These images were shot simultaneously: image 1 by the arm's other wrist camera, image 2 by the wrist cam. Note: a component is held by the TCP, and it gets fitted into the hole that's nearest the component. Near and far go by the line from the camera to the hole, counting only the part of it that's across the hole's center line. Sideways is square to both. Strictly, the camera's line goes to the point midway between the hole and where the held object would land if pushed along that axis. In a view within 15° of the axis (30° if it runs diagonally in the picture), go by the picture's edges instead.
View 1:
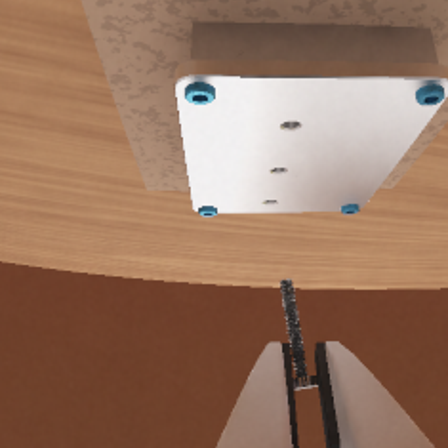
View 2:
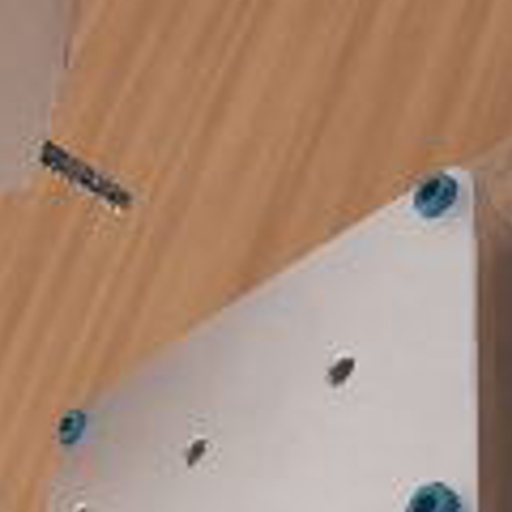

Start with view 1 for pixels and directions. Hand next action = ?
Tilt the component's tail end 7 deg left and 5 deg to the far side, pivoting on its tip. Shift the component 2.8 mm right and 1.2 mm to the far side. Then push it straight in.
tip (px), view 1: [285, 280]
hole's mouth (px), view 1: [290, 125]
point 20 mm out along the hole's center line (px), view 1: [295, 206]
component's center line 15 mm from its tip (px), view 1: [297, 348]
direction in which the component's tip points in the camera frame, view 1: [-0.14, -0.82, 0.55]
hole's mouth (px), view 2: [339, 369]
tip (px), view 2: [125, 203]
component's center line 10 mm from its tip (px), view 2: [60, 163]
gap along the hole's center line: 36.9 mm
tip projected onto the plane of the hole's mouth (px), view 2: [345, 349]
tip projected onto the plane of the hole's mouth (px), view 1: [278, 124]
